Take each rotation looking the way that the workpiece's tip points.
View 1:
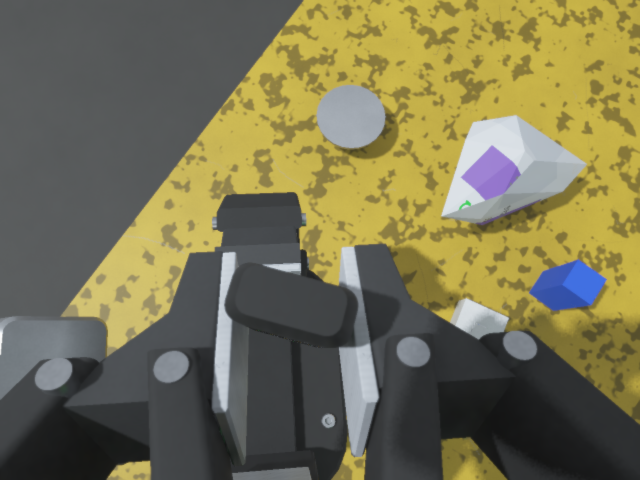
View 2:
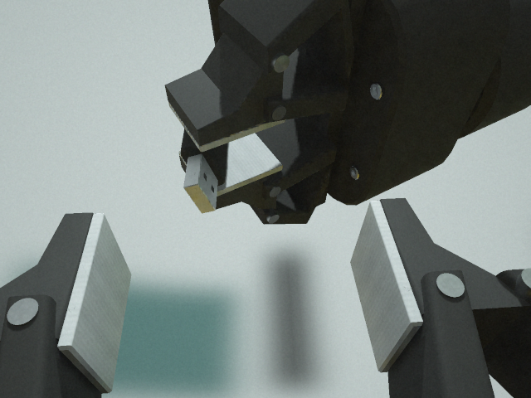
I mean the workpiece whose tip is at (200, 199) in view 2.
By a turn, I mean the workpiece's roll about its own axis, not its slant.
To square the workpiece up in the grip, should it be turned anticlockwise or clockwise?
Anticlockwise
